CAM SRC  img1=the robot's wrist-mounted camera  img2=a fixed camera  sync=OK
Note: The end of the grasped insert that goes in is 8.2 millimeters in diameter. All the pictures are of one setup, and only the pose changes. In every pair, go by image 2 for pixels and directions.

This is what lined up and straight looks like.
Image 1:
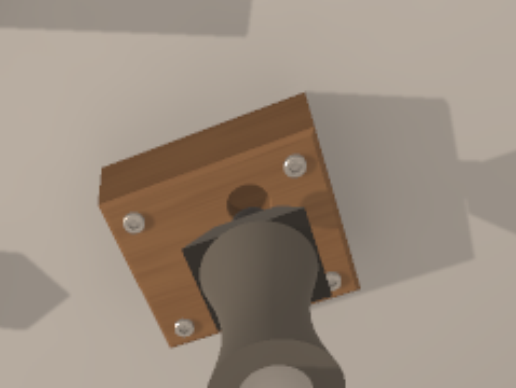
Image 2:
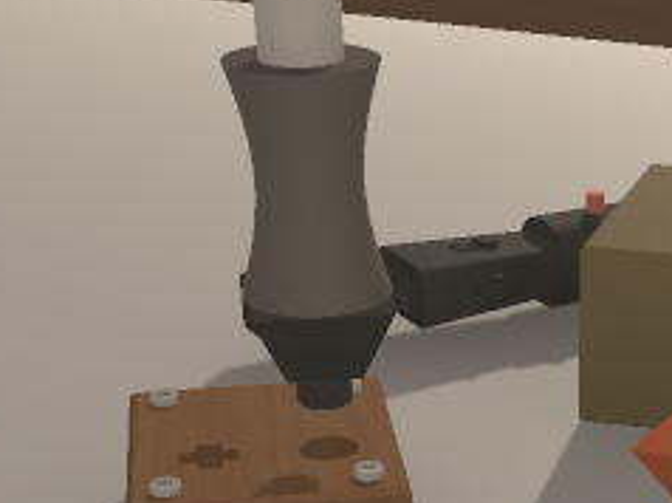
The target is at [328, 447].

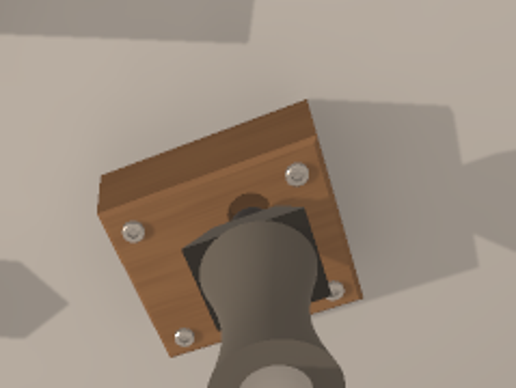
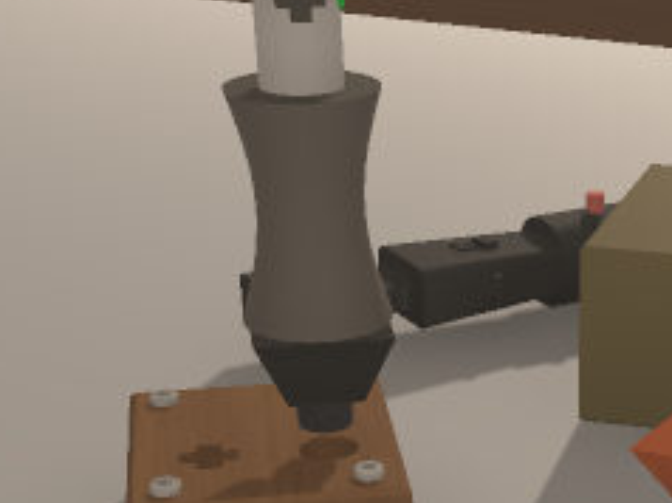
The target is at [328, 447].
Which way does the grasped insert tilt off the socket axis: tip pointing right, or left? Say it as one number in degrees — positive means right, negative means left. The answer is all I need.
0
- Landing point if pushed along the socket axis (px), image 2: [327, 447]

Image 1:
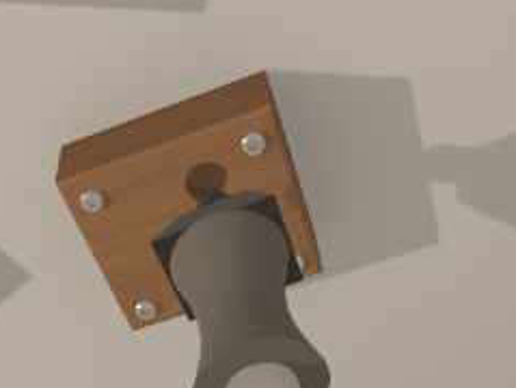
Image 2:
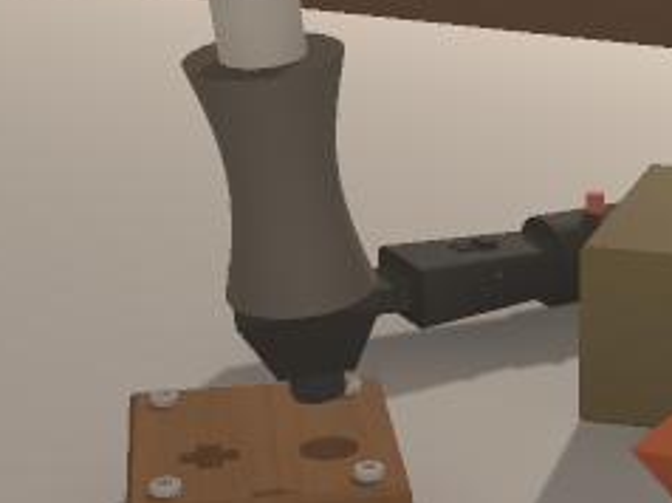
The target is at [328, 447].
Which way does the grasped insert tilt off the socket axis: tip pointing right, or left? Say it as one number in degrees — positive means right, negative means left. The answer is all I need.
5
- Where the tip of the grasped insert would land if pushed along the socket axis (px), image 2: [323, 451]

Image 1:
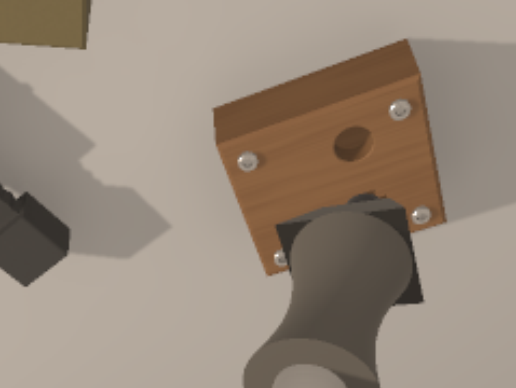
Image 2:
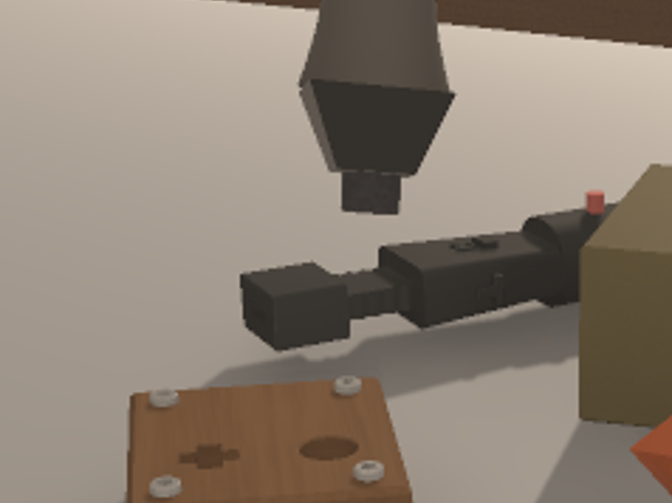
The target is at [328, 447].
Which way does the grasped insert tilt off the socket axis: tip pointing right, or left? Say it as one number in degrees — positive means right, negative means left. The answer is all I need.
-6
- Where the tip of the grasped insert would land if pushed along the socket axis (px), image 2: [382, 441]

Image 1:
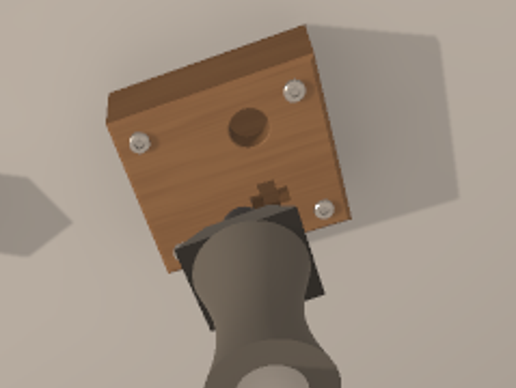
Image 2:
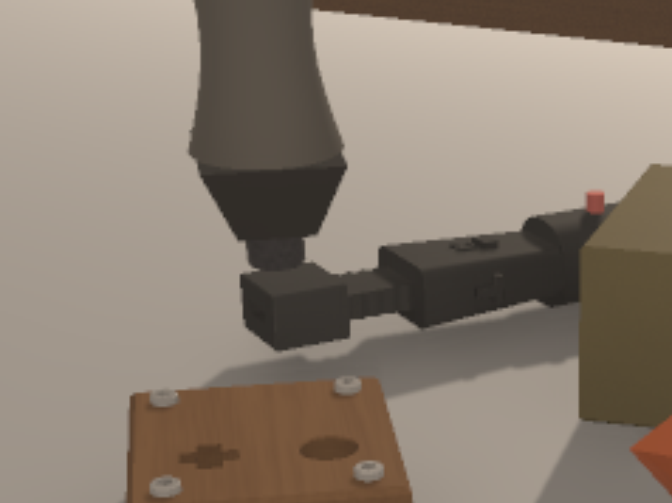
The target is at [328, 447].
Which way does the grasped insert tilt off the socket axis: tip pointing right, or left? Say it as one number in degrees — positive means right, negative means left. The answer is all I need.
1
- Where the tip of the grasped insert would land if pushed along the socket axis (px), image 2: [290, 437]

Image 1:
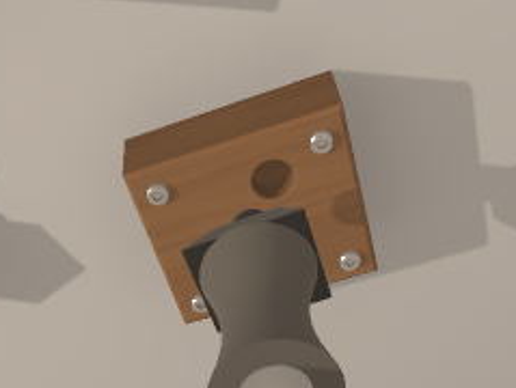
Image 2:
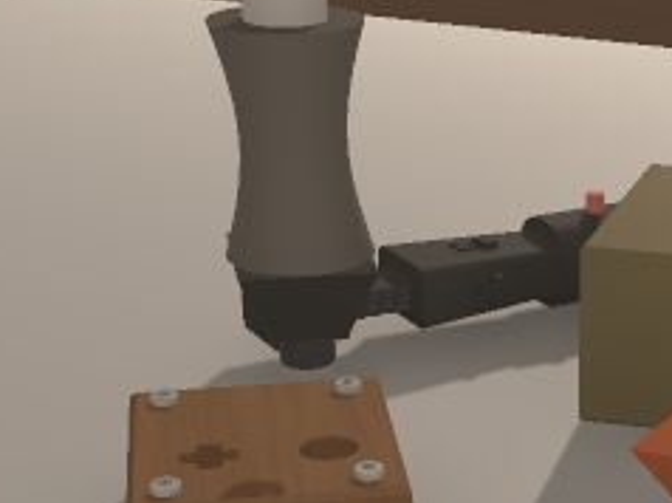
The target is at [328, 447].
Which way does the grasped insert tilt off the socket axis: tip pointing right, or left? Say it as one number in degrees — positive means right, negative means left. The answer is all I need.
0
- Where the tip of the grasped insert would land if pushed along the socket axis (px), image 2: [313, 433]
